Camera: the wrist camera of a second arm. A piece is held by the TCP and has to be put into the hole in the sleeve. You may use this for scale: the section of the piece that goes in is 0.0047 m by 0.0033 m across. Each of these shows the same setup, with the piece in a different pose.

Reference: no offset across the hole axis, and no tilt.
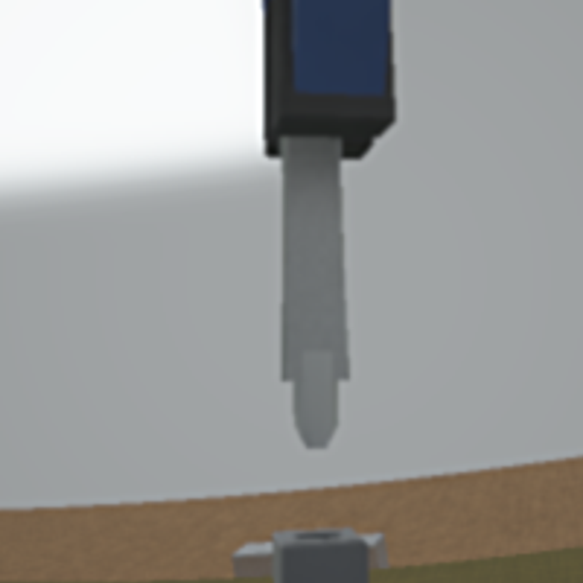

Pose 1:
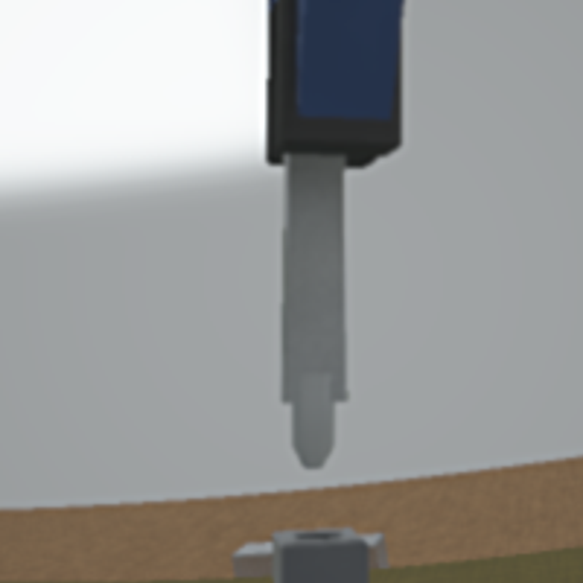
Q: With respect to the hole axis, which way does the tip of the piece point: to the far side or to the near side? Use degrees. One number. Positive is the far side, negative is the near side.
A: 6

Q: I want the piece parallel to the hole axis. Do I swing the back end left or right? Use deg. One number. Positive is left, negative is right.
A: 1

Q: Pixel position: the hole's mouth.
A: [318, 535]

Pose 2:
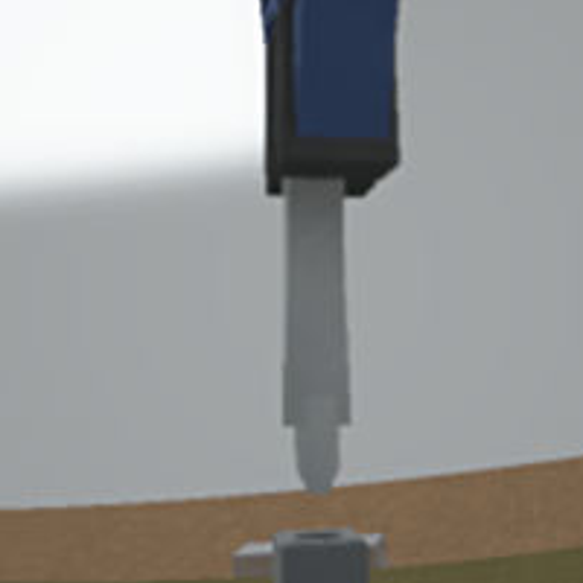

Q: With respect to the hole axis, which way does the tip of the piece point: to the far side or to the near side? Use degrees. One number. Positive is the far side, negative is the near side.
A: 1

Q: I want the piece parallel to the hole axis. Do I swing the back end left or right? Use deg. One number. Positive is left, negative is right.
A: 0

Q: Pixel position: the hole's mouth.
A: [318, 535]

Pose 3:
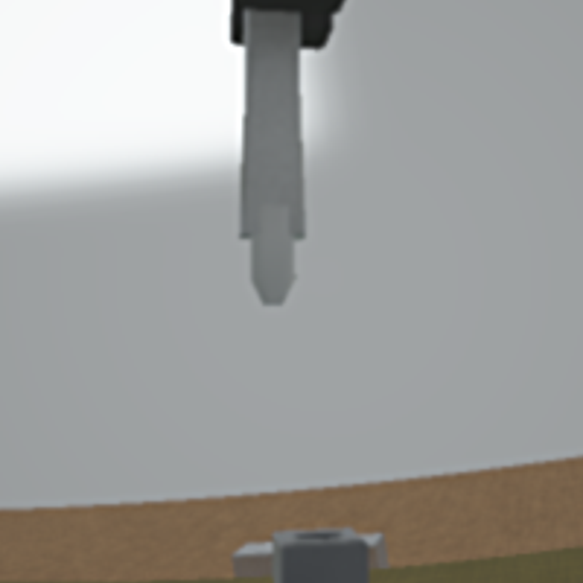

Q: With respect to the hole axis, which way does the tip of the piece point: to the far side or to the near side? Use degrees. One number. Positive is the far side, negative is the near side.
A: -4

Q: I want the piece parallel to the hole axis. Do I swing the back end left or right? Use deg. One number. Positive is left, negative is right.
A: 0

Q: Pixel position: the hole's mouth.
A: [318, 535]

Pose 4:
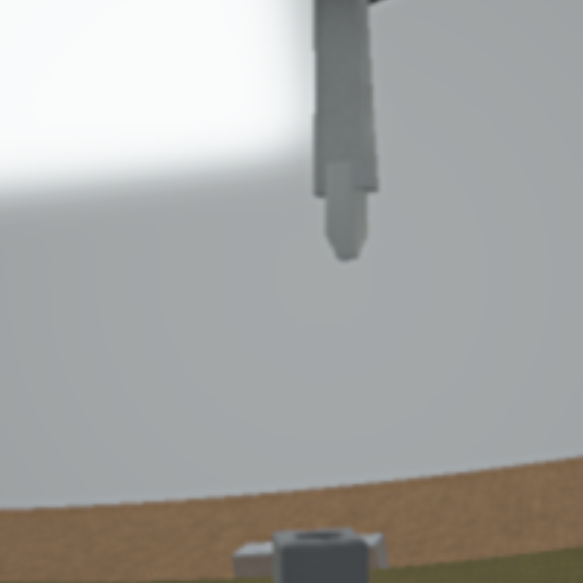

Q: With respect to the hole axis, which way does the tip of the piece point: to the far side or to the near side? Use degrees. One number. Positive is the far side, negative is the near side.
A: 0

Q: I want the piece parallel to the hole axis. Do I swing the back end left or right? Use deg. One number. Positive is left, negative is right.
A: 0

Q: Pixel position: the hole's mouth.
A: [318, 535]
